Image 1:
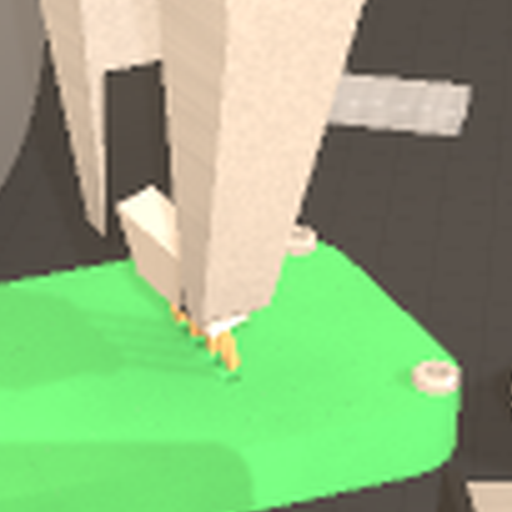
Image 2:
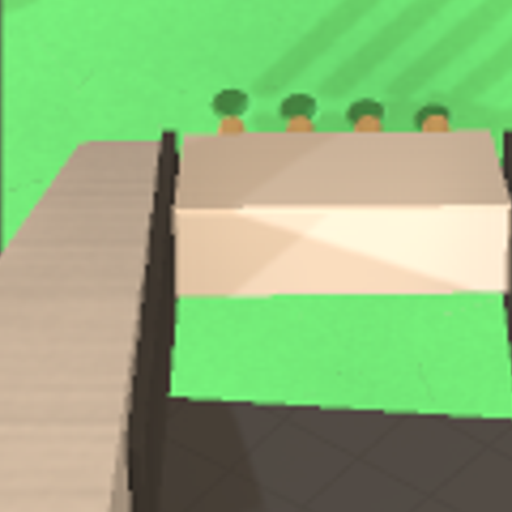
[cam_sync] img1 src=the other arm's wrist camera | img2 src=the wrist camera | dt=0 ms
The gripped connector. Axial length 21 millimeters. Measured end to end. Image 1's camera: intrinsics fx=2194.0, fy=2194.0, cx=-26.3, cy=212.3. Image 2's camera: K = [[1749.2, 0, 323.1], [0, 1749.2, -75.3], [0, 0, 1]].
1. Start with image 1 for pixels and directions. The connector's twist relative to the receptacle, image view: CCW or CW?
CCW
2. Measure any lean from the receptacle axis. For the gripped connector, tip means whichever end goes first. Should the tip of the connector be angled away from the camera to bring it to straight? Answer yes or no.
no
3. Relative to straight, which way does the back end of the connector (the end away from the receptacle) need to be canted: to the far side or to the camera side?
Far side
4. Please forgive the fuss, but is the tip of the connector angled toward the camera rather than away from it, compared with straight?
No
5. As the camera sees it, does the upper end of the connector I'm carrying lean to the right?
No
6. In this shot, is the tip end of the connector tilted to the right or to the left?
It's tilted to the right.
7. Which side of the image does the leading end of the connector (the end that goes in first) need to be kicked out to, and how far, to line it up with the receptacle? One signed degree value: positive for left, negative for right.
15°
